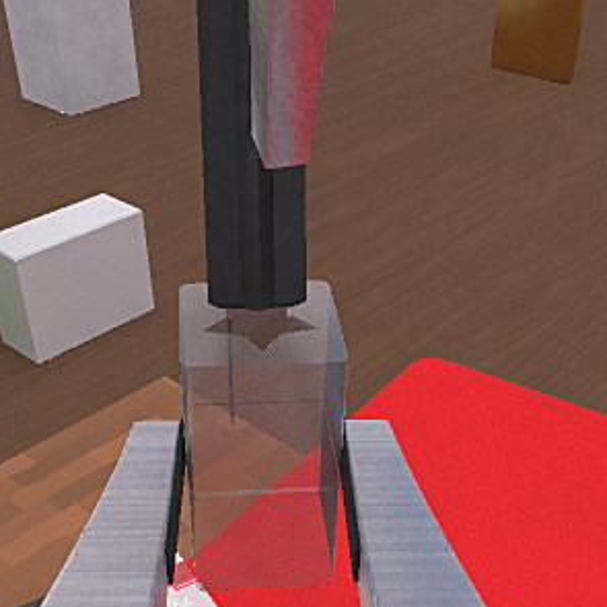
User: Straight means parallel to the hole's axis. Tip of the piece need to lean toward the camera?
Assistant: No
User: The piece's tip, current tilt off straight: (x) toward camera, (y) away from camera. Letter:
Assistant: x
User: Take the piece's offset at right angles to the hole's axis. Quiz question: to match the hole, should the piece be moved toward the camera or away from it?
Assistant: Away from it
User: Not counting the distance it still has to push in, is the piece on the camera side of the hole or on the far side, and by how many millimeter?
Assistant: On the camera side, 1.7 mm.
